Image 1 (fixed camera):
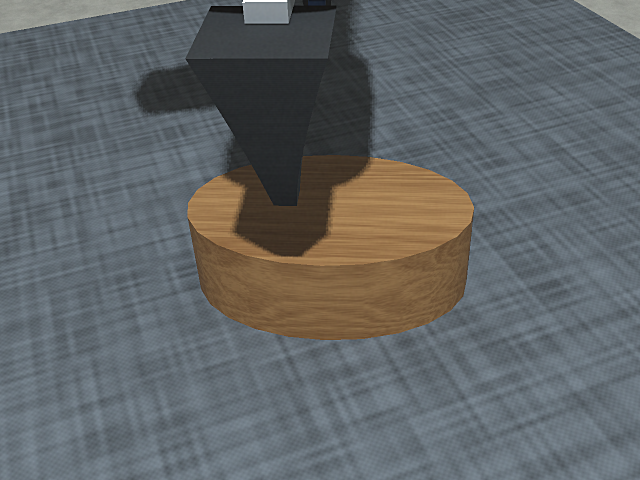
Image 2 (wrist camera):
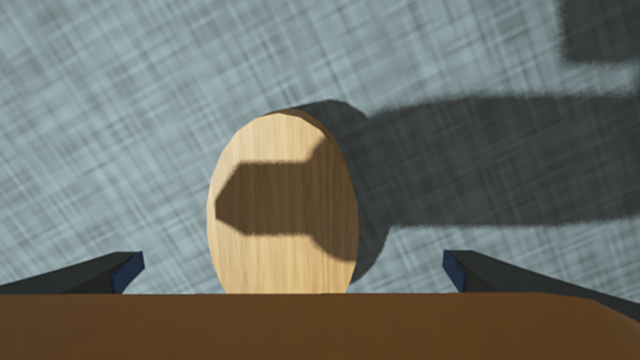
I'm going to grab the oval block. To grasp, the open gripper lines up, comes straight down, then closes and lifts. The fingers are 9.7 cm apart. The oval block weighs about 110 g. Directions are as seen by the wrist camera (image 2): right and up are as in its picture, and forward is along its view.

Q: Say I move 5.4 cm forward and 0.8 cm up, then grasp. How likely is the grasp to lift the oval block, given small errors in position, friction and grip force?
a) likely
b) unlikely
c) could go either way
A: a
